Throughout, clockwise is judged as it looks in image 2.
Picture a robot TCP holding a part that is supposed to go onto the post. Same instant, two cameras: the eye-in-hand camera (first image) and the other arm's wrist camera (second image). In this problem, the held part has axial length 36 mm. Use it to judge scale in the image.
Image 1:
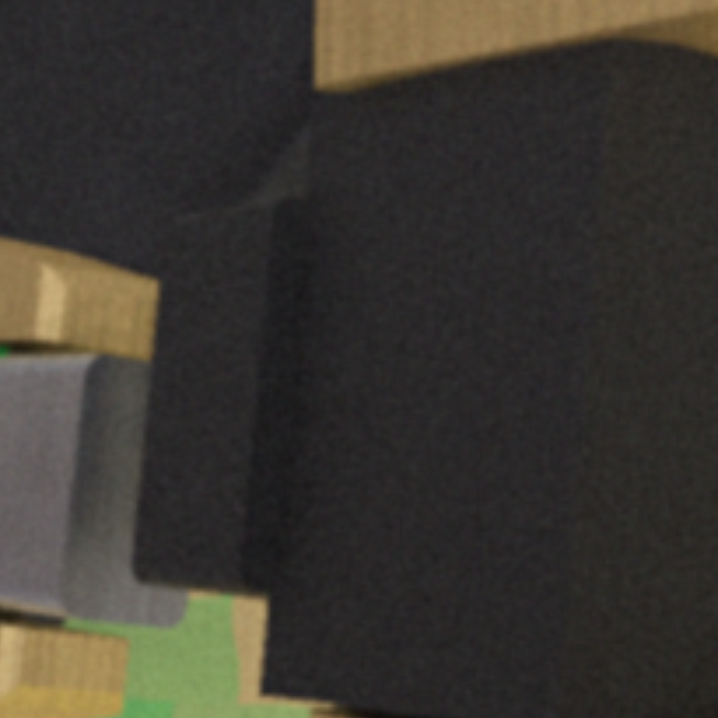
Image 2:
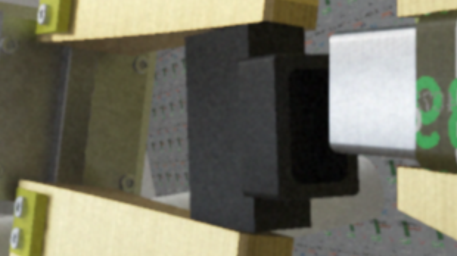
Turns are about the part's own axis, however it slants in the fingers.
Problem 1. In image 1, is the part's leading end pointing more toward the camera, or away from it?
Away

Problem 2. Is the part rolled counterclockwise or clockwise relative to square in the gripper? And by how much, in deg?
Counterclockwise, 8 degrees

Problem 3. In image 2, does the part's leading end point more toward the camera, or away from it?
Toward
